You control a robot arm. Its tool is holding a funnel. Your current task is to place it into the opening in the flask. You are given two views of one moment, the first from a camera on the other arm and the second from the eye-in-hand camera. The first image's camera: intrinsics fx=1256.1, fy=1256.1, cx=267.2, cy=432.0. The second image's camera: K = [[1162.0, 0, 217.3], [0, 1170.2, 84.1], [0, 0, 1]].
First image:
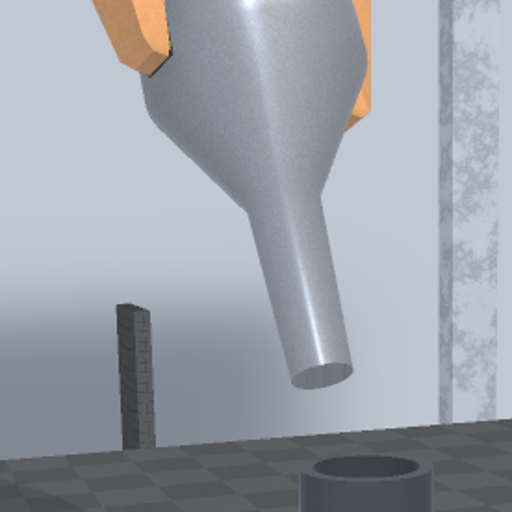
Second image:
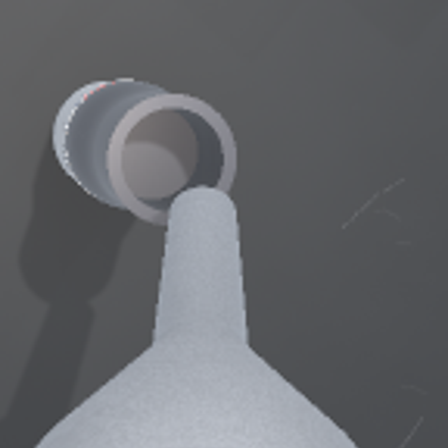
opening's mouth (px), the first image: x=365, y=466
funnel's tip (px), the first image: x=322, y=376
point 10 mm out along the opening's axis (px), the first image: x=365, y=409
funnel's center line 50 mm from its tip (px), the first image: x=267, y=133
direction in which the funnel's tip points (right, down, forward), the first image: [0.19, 0.92, -0.33]
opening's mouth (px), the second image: x=172, y=159
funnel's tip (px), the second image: x=202, y=214
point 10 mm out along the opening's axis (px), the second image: x=182, y=163
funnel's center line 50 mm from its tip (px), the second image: x=198, y=444
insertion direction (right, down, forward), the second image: [-0.20, 0.00, 0.98]
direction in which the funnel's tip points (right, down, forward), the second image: [0.00, -0.49, 0.87]
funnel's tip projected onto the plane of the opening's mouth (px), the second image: x=186, y=205
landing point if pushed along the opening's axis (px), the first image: x=323, y=461

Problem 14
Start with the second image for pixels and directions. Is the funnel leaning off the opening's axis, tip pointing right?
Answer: yes

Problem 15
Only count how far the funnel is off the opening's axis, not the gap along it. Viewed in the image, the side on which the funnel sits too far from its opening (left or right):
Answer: Right

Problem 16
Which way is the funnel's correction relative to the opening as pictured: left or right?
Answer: Left

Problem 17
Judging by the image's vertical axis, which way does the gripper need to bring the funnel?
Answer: Up

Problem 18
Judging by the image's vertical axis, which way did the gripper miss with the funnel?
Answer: Down

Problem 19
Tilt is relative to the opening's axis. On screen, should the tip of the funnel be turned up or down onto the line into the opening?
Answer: down

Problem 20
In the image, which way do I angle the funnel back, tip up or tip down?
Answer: Tip down
